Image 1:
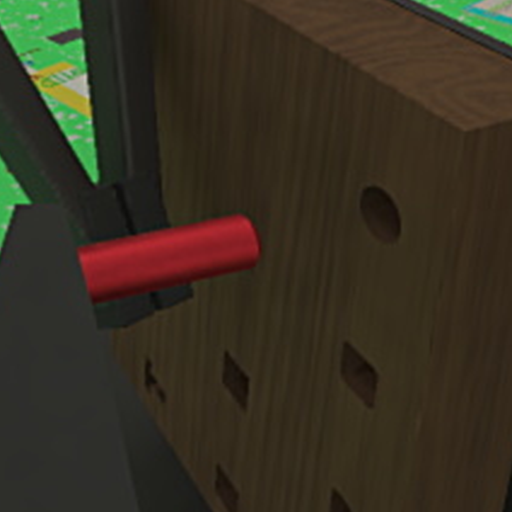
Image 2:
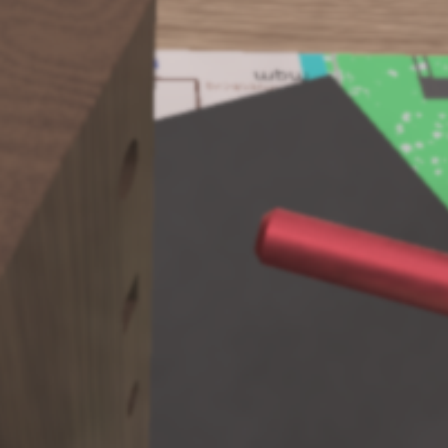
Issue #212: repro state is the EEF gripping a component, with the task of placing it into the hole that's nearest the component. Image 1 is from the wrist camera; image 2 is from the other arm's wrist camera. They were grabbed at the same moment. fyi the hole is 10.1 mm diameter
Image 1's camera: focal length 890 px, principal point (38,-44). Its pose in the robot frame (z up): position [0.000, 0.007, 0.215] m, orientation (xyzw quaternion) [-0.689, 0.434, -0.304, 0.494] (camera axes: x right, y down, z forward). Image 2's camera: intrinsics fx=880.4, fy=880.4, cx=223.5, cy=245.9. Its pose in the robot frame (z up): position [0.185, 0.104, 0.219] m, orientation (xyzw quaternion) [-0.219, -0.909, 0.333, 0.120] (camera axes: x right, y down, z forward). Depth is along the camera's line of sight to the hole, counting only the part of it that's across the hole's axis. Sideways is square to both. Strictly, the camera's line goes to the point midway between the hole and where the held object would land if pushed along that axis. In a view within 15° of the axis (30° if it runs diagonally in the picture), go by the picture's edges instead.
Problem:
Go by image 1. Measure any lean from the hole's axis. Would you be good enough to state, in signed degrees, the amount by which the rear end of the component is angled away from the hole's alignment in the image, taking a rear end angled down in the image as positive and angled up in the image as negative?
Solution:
-3.0°

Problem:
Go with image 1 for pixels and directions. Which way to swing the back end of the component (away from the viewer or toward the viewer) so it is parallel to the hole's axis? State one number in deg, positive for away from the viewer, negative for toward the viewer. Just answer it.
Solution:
-2.4

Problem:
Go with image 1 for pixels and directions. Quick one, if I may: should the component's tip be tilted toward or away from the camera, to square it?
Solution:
Away

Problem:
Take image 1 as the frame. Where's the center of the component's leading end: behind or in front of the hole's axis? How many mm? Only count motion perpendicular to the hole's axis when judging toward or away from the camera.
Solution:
behind, 5.2 mm

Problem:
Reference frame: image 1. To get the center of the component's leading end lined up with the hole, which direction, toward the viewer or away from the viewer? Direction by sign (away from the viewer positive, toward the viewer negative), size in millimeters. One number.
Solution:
-5.2

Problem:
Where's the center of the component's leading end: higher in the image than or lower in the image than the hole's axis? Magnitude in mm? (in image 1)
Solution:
higher, 1.8 mm

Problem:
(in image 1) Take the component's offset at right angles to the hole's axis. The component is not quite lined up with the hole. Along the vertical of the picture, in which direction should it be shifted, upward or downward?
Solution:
Downward
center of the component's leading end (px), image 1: (252,239)
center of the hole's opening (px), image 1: (380,214)
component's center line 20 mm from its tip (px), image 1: (144,262)
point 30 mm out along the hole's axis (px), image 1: (232,257)
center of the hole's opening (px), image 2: (128,170)
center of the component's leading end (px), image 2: (260,233)
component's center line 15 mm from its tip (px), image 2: (355,259)
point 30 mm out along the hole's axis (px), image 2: (314,211)
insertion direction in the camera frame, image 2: [-0.97, -0.22, 0.10]
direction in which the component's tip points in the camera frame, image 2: [-0.95, -0.27, 0.15]
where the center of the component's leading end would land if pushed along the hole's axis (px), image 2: (118,201)
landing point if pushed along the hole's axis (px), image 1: (358,209)

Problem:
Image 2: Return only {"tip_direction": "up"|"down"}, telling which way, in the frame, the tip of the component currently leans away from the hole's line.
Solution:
{"tip_direction": "up"}

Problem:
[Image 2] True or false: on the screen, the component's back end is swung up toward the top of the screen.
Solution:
False
